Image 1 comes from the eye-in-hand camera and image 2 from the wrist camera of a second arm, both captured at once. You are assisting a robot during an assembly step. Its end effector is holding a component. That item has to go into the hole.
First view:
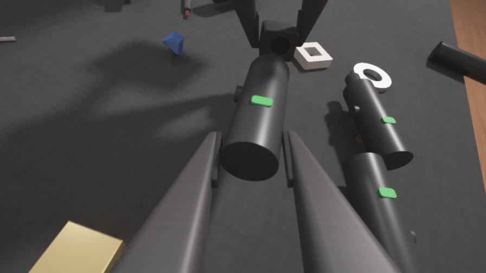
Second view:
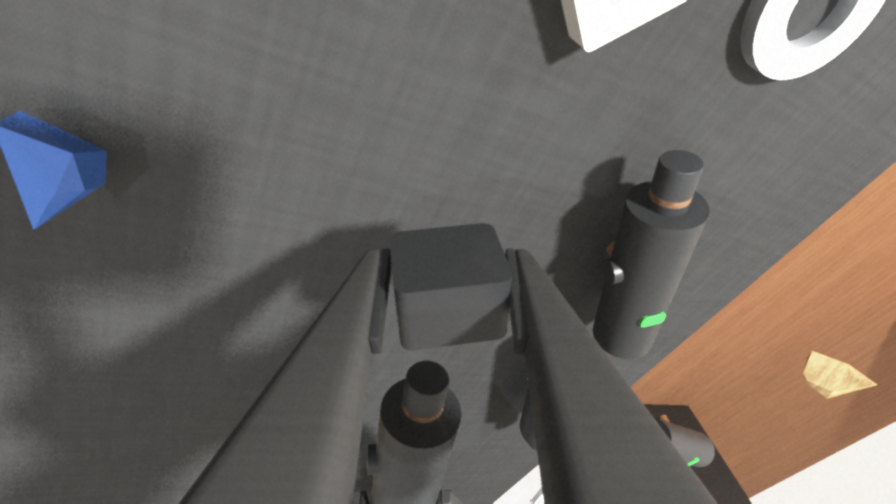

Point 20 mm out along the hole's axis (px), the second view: (455, 362)
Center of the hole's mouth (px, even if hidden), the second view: (454, 312)
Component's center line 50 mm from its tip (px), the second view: (409, 466)

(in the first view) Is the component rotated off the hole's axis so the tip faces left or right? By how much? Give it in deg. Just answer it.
Right, 9°

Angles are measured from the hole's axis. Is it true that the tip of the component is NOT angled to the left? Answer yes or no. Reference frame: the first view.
yes
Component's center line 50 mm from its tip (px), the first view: (261, 107)
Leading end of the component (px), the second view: (428, 377)
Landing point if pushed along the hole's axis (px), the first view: (269, 44)
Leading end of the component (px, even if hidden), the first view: (271, 60)
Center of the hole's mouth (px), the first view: (280, 47)

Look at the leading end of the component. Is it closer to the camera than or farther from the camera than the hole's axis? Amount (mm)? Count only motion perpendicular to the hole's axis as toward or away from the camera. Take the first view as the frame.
Closer, 3.4 mm

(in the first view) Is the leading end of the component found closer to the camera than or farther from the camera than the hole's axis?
Closer

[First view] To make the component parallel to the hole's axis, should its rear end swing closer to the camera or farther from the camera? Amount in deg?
Farther, 3°
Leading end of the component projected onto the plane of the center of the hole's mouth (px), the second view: (423, 318)
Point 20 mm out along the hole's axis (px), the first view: (282, 60)
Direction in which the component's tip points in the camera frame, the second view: [0.15, -0.78, -0.60]
